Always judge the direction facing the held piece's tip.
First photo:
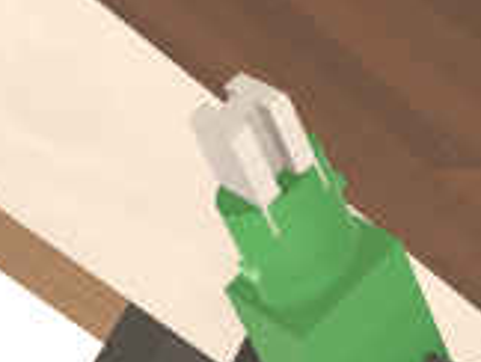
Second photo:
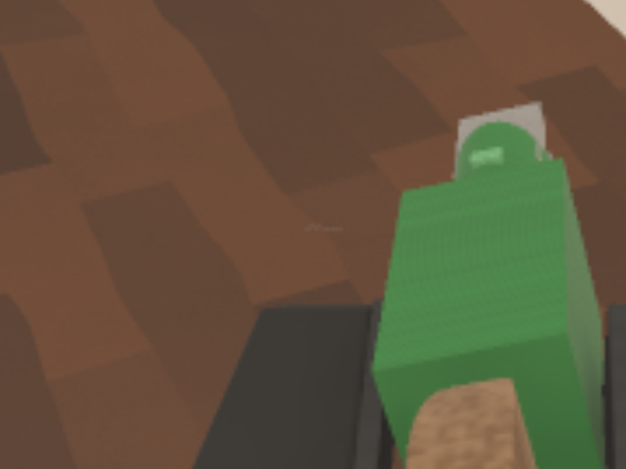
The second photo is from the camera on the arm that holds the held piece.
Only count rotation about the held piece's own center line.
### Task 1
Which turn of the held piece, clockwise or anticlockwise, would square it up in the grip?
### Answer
anticlockwise
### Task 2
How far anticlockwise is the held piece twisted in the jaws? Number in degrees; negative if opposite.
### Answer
-14
